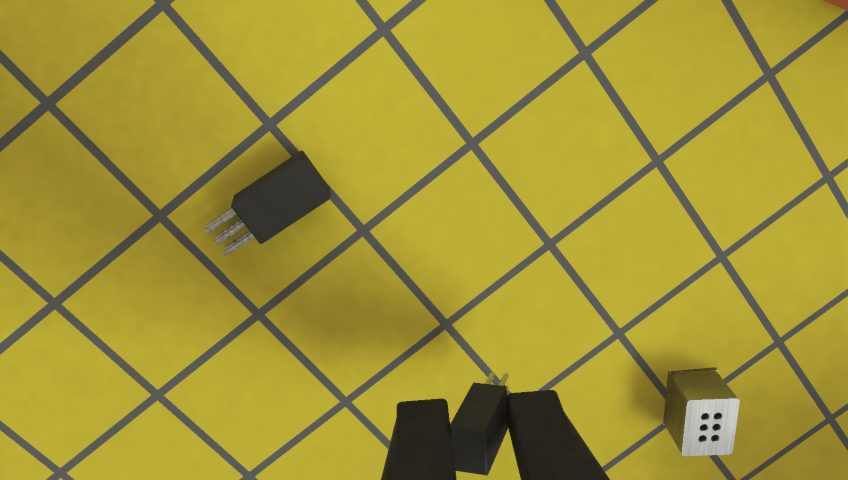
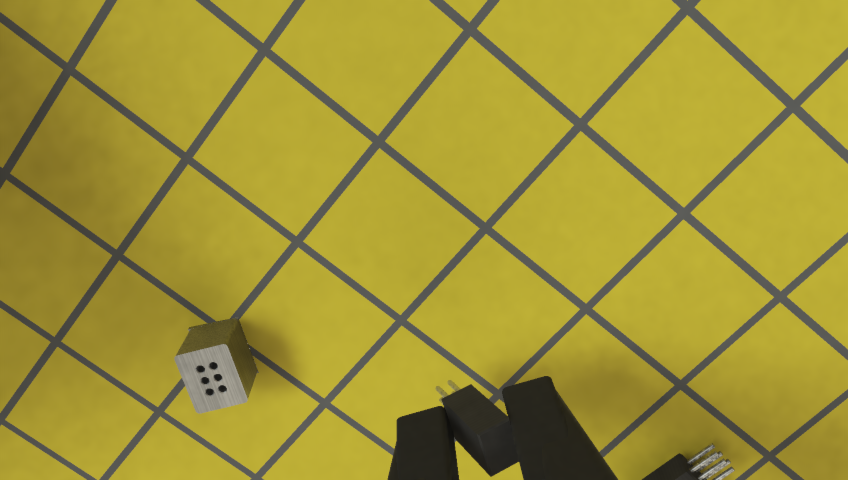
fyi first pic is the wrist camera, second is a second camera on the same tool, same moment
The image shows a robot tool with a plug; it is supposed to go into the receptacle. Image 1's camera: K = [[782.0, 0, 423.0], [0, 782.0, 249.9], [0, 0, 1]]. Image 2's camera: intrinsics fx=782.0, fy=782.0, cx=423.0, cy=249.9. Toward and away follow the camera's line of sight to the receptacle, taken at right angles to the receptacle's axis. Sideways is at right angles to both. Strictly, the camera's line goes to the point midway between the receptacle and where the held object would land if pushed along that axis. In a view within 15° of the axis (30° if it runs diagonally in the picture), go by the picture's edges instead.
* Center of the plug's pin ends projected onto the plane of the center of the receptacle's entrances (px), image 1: (497, 376)
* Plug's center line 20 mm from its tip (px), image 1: (470, 447)
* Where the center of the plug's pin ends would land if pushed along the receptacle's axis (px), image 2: (446, 386)
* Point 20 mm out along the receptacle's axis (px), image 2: (184, 439)
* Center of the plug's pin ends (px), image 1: (499, 387)
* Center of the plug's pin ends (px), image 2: (447, 396)
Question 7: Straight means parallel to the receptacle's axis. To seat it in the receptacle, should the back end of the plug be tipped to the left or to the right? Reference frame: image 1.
right
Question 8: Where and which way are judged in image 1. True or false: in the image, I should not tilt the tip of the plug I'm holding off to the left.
False
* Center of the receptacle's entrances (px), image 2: (211, 379)
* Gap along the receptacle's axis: 4 mm
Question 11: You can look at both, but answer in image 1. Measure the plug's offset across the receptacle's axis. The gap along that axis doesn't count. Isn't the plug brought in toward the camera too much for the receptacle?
Yes
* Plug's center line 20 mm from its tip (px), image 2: (497, 444)
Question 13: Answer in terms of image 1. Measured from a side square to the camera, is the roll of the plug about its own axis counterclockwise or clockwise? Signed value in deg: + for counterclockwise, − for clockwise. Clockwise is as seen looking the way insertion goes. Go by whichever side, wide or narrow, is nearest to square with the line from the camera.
24
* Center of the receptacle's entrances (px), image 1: (710, 427)
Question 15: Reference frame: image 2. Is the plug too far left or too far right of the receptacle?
right
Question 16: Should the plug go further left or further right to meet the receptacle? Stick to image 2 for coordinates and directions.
left
